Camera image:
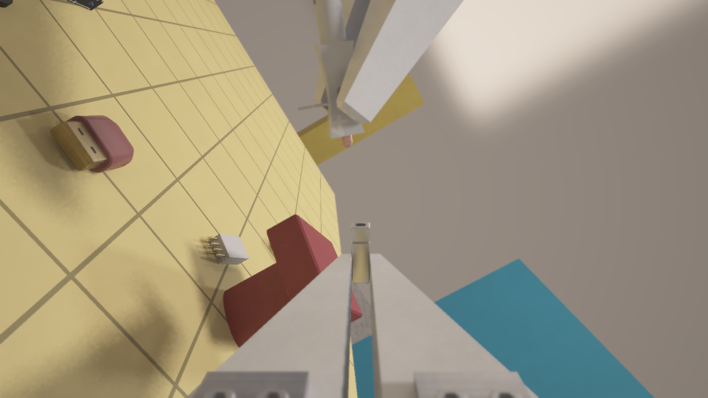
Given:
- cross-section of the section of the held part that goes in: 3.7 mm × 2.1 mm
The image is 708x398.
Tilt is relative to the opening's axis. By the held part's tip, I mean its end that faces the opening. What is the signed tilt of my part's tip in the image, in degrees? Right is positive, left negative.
7°
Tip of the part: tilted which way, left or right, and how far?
7° to the right
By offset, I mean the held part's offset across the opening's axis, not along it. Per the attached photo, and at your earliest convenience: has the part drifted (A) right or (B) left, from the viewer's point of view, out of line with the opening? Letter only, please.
B
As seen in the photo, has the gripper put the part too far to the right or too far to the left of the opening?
It has put it too far to the left.
